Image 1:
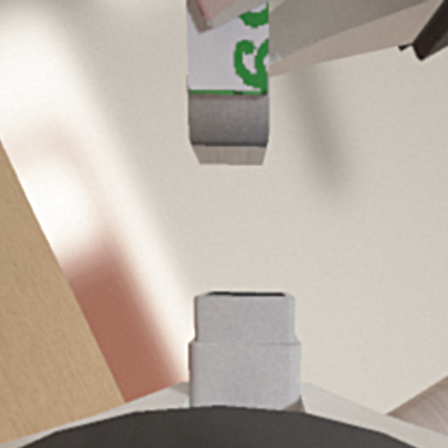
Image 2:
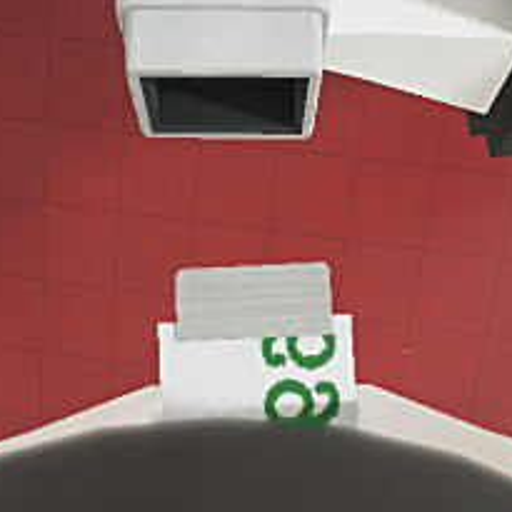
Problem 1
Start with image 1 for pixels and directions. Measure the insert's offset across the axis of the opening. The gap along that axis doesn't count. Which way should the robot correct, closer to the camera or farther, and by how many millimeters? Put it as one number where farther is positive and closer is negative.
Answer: +4 mm

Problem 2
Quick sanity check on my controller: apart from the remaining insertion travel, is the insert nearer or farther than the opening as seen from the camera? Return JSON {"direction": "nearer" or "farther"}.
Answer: {"direction": "nearer"}

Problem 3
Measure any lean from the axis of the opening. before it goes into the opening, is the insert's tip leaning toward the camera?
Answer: no

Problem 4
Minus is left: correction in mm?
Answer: 3 mm

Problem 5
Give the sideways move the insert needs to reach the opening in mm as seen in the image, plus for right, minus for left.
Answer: +3 mm

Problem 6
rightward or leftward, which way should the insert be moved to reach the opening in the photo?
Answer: rightward
